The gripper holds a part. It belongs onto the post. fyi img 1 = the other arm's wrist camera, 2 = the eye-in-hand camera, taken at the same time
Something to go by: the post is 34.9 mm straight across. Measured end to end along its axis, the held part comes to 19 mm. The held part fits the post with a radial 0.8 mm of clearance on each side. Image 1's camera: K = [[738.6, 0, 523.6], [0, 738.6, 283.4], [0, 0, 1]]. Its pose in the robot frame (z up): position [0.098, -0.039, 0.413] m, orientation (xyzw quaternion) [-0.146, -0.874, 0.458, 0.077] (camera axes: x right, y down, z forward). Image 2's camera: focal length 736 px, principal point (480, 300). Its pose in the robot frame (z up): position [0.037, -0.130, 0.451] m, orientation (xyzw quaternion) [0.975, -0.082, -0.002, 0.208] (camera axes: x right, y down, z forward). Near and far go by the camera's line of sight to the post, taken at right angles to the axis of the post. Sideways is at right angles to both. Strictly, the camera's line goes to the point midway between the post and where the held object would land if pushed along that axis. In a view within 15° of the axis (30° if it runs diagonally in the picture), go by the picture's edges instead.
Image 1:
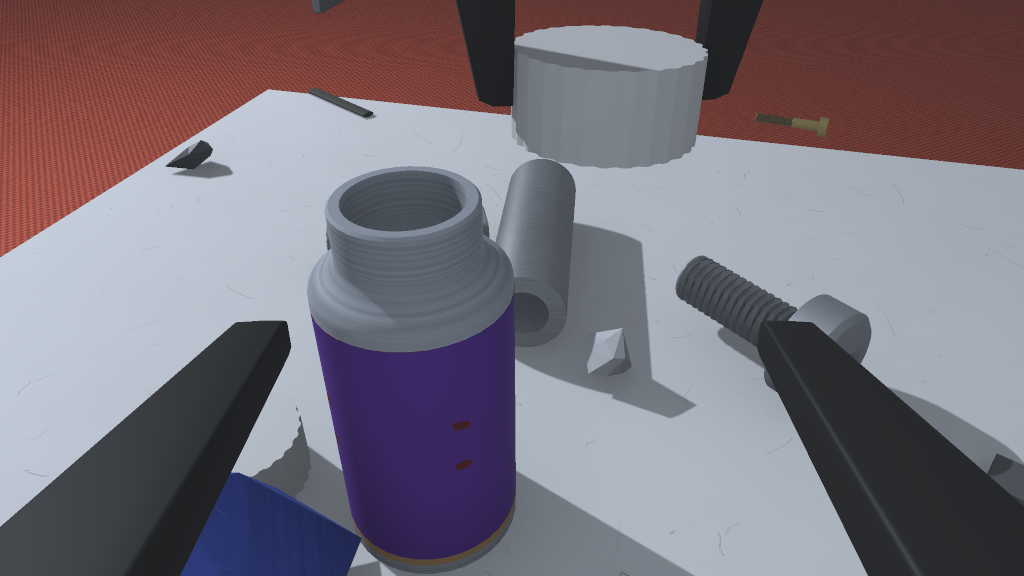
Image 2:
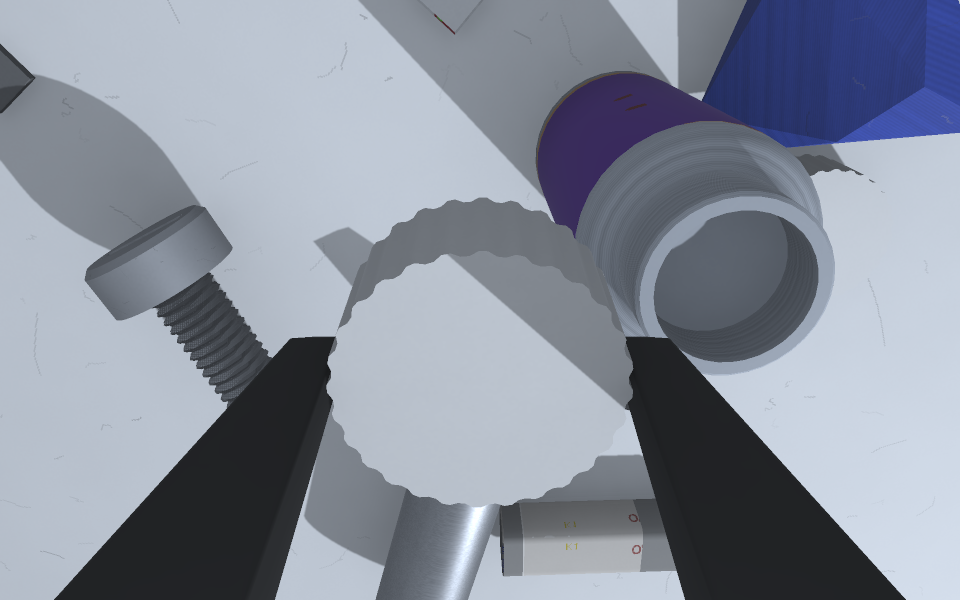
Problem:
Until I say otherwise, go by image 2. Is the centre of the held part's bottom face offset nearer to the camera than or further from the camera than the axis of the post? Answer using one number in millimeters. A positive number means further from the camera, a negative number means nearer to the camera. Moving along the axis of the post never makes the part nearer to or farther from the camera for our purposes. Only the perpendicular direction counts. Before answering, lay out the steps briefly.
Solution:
Image 2: leading end at (479, 321), post at (735, 289)
Image 1: leading end at (602, 134), post at (403, 198)
Let g be the gap along the axis, d the offset away from image 2's camera, and s the offset to the right in image 2
s ≈ -39.6 mm
In image 2 it looks -20.5 mm out along the axis: 0.51 g + 0.82 d + 0.25 s = -20.5
In image 1 it looks 10.6 mm out along the axis: 0.89 g + 0.42 d - 0.21 s = 10.6
Solving: g = 12.3 mm, d = -20.6 mm
Final answer: -20.6
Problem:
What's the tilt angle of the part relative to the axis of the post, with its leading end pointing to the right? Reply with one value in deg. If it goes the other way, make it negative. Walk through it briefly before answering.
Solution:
Leading end at (479, 321)
10 mm back along its center line: (479, 355)
If it were straight, that would be at (482, 351)
The difference has a component of 3.8 px to the left
At about 6.84 px/mm, that's 3.8 / 6.84 = 0.6 mm
Its back end leans asin(0.6 / 10) = 3° that way, so its leading end points to the right
Final answer: 3
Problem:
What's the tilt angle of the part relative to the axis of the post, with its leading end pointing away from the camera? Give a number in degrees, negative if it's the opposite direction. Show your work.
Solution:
If it were straight, the part would be seen about 26° from end-on
It's seen about 29° from end-on
Its back end leans 29 - 26 = 3° further from the camera, so its leading end points nearer to the camera
Final answer: -3
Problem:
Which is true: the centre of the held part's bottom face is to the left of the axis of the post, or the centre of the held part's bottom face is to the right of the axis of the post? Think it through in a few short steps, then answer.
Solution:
Leading end at (479, 321), post at (735, 289)
Gap along the axis ≈ 12.5 mm
Pushed straight on, it lands at (477, 290)
Its miss has a component of 232.7 px to the left
Scale that way ≈ 5.87 px/mm
Offset = 232.7 / 5.87 = 39.6 mm
Final answer: left
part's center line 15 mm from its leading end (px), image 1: (607, 65)
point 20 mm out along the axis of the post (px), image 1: (395, 113)
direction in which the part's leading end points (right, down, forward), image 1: [-0.02, 0.86, 0.51]
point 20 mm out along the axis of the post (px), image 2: (782, 342)
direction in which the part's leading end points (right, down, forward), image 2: [0.00, -0.46, 0.89]
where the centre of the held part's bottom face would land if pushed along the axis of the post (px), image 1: (598, 184)
